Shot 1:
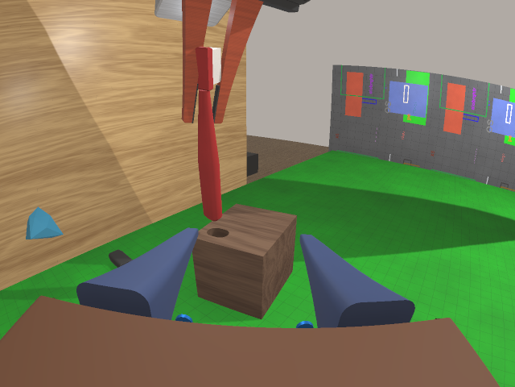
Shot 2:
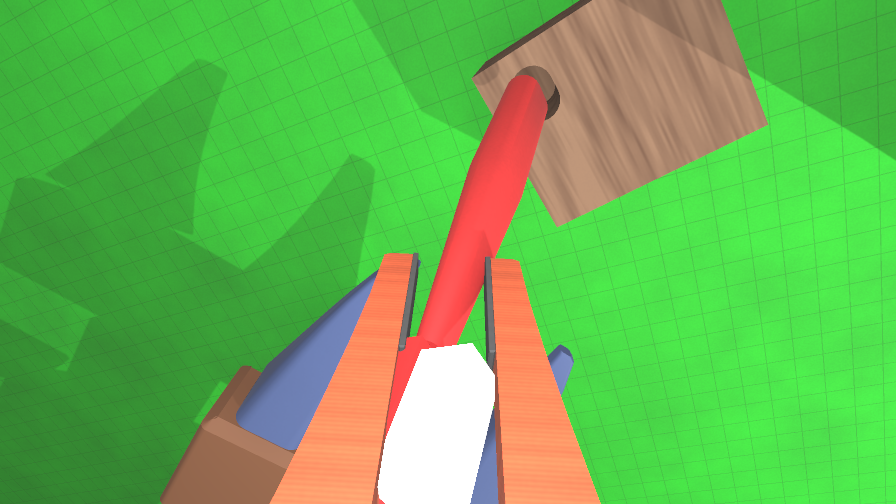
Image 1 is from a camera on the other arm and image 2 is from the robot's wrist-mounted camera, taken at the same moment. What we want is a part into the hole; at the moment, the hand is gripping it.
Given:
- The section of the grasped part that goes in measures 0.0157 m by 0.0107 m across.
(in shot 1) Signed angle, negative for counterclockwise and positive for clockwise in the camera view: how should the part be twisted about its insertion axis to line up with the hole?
-6°
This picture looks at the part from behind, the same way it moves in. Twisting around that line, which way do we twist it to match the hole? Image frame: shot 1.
Counterclockwise.
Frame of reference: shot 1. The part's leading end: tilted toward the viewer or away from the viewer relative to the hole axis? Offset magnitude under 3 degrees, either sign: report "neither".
away
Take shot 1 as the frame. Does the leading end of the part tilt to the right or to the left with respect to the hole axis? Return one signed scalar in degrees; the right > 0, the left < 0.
1
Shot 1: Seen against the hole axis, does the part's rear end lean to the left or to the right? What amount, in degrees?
1 degree left
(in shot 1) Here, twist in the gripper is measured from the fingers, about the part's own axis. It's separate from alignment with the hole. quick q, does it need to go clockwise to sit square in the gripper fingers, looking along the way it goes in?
yes
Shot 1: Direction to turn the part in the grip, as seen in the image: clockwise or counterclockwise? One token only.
clockwise
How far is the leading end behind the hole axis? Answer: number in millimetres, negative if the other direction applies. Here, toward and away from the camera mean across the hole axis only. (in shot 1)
0.7
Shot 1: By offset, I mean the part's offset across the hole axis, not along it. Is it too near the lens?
No
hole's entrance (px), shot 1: (217, 232)
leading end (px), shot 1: (213, 217)
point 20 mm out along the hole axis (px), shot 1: (216, 209)
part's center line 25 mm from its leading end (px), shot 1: (210, 192)
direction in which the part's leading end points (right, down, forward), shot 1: [-0.03, 0.77, 0.64]
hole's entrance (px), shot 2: (535, 94)
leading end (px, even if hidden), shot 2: (528, 94)
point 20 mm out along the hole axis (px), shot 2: (536, 104)
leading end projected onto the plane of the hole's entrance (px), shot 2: (528, 88)
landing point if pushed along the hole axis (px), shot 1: (214, 232)
